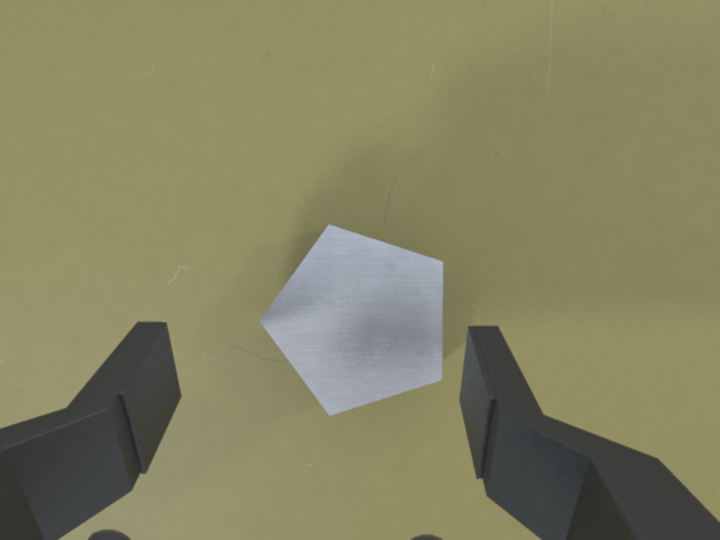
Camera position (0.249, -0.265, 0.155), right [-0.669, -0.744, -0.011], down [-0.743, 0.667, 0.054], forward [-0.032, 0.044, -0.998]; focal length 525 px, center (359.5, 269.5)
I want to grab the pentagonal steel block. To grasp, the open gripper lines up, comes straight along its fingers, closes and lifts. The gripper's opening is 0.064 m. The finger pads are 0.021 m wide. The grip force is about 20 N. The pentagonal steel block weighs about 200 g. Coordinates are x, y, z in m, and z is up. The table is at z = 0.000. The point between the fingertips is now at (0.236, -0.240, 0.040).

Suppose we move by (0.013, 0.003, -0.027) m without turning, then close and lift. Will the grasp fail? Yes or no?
Yes
